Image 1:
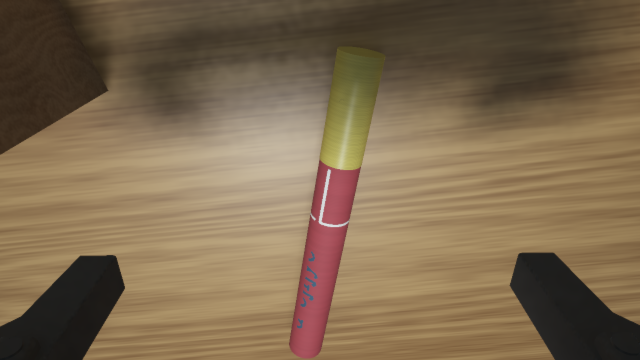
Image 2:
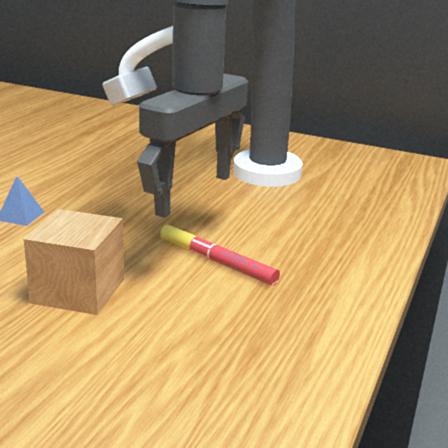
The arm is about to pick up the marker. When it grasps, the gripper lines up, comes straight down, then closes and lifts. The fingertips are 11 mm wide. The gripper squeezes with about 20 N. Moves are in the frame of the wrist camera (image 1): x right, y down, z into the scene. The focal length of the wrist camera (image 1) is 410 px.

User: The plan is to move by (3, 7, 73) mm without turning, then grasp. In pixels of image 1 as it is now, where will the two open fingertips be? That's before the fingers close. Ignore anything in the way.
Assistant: (210, 251) and (442, 250)

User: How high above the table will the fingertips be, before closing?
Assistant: 6 mm

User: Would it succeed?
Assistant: Yes.
